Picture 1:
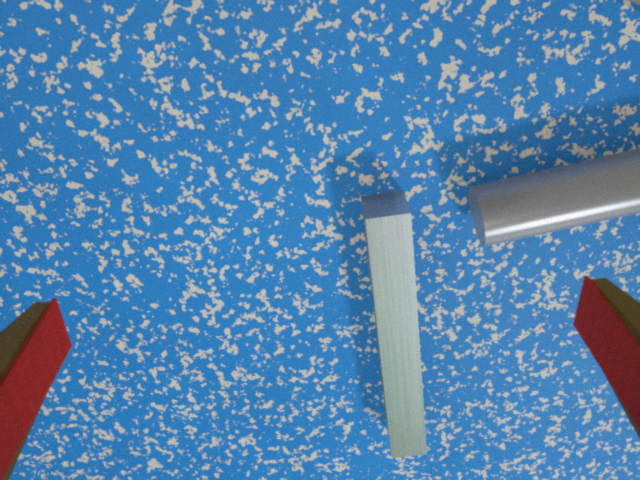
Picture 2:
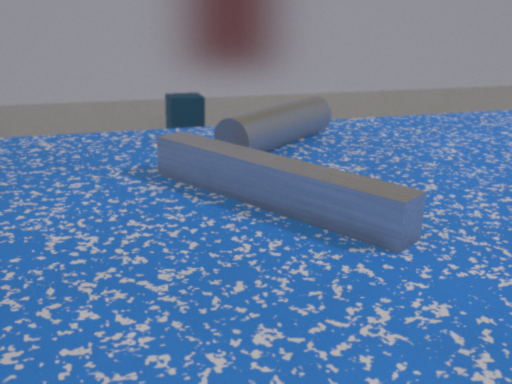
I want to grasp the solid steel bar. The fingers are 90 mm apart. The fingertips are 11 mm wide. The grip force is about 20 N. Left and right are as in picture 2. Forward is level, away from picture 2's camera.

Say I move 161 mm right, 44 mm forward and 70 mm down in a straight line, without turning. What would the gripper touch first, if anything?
Nothing
